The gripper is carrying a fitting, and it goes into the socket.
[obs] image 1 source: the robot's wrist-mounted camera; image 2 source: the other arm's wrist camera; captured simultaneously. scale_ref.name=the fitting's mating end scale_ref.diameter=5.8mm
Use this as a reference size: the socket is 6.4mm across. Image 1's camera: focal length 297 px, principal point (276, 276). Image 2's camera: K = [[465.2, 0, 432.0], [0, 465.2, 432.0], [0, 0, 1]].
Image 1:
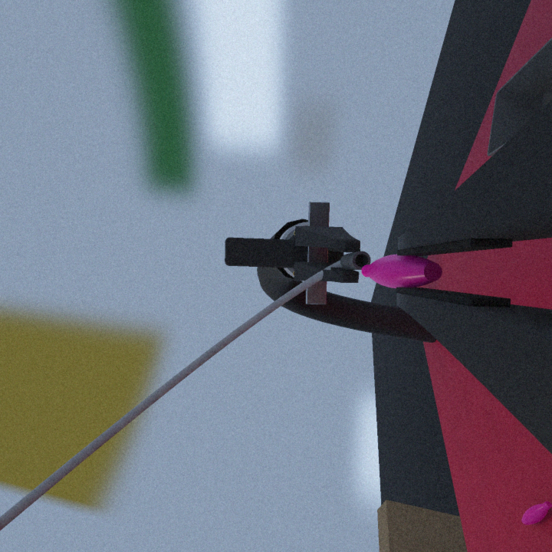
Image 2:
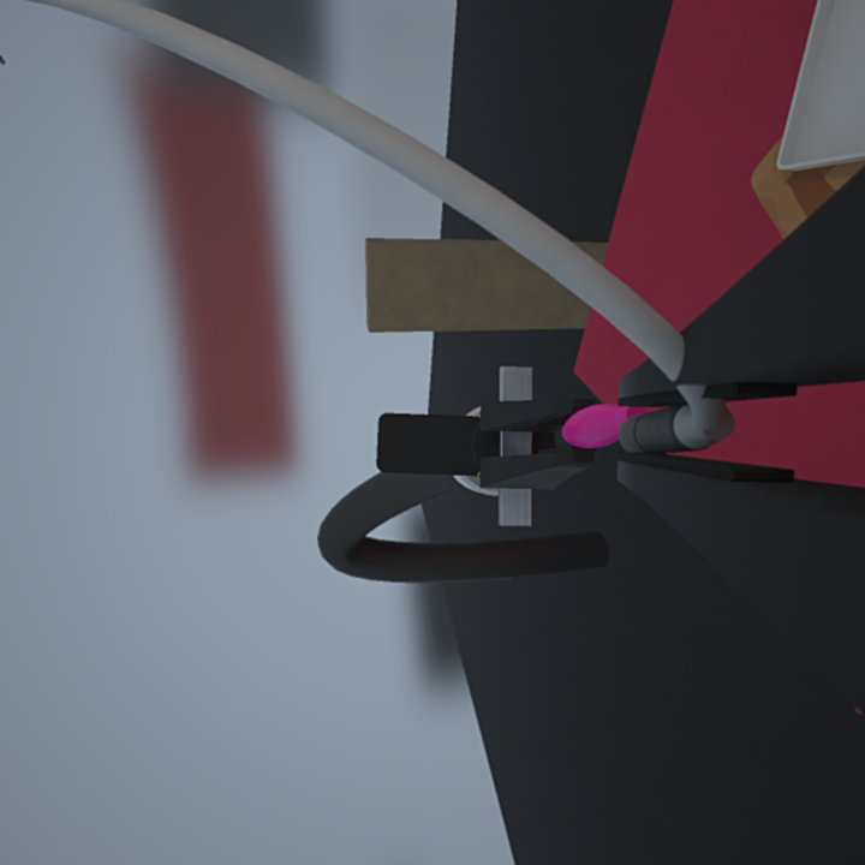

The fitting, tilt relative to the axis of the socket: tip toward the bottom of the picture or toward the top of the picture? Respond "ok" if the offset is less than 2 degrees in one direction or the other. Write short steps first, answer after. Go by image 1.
Tip at (367, 270)
50 mm back along its center line: (423, 271)
If it were straight, that would be at (423, 271)
The difference has a component of 0.0 px toward the bottom of the picture
At about 3.24 px/mm, that's 0.0 / 3.24 = 0.0 mm
Its rear end leans asin(0.0 / 50) = 0° that way
So: ok

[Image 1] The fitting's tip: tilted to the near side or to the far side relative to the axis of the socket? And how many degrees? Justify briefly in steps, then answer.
If it were straight, the fitting would be seen about 19° from end-on
It's seen about 19° from end-on
Its rear end leans 19 - 19 = 0°
So: 0 degrees

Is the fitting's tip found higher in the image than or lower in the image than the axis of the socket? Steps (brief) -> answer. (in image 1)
Tip at (367, 270), socket at (361, 260)
Gap along the axis ≈ 3.6 mm
Pushed straight in, it lands at (364, 270)
Its miss has a component of 10.6 px toward the bottom of the picture
Scale that way ≈ 2.05 px/mm
Offset = 10.6 / 2.05 = 5.2 mm
So: Lower

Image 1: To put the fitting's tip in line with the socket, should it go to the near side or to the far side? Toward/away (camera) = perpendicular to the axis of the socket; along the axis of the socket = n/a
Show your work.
Image 1: tip at (367, 270), socket at (361, 260)
Image 2: tip at (637, 415), socket at (638, 435)
Let g be the gap along the axis, d the offset away from image 1's camera, and s the offset downward in image 1
s ≈ 5.2 mm
In image 1 it looks 2.1 mm out along the axis: 0.31 g + 0.95 d - 0.05 s = 2.1
In image 2 it looks -0.8 mm out along the axis: 0.41 g - 0.89 d - 0.21 s = -0.8
Solving: g = 3.6 mm, d = 1.3 mm
So: Near side
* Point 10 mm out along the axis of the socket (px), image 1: (368, 259)
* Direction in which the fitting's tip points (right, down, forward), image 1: [-0.04, -0.02, 1.00]
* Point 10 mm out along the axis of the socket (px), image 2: (620, 438)
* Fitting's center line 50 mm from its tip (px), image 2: (574, 432)
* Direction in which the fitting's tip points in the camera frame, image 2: [0.00, -0.08, -1.00]
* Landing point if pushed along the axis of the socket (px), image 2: (644, 413)

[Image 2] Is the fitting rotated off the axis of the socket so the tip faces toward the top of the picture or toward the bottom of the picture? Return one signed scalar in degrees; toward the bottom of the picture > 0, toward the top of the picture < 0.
0

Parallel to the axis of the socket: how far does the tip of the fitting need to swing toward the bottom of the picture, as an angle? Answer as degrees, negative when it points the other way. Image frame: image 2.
0
